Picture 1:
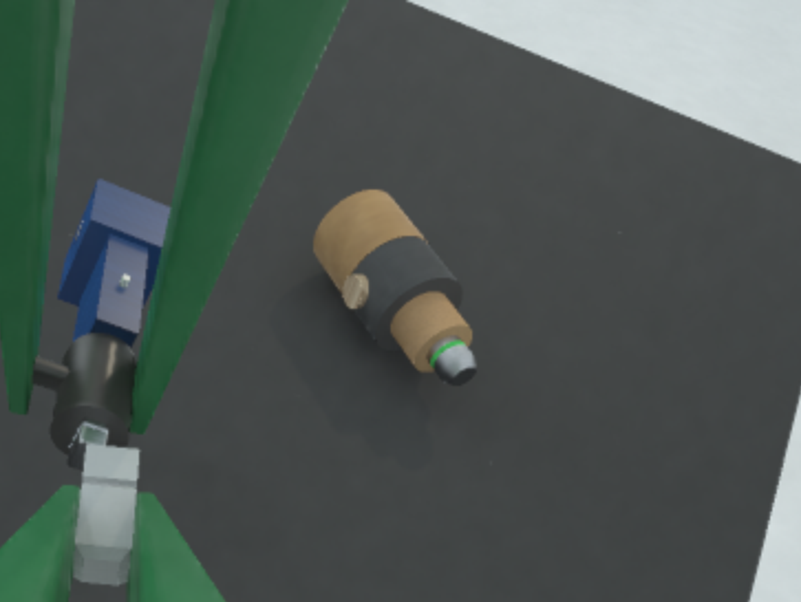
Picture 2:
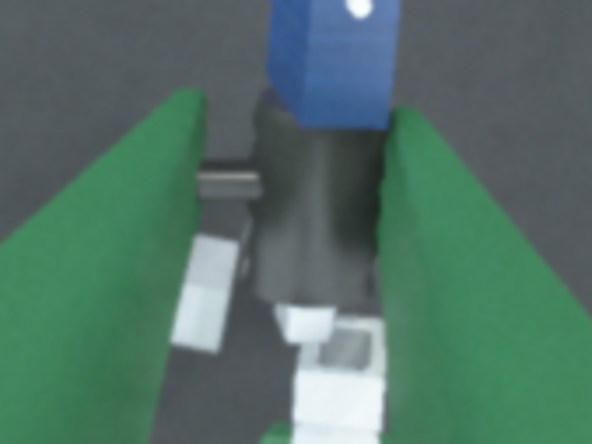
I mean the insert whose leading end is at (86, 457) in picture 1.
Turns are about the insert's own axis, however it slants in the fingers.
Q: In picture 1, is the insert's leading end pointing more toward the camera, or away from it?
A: Toward
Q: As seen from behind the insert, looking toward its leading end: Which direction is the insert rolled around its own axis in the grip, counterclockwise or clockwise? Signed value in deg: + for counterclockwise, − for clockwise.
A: 13
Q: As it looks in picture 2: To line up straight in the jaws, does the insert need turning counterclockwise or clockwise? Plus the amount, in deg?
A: 13° clockwise
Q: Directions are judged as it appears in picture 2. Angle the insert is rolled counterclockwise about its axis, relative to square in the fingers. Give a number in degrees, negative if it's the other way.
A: 13
